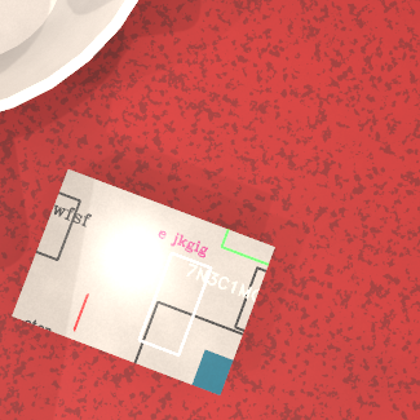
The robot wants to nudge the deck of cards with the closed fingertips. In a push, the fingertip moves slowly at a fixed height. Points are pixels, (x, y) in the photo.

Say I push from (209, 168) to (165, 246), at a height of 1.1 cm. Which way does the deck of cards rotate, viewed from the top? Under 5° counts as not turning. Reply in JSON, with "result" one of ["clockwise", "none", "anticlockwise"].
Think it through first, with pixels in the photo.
In the photo, it goes mostly down.
The center of mass is at (142, 280).
The push's line passes through the center of mass.
Pushing down, through the center of mass, slides it with almost no turn.
Answer: {"result": "none"}
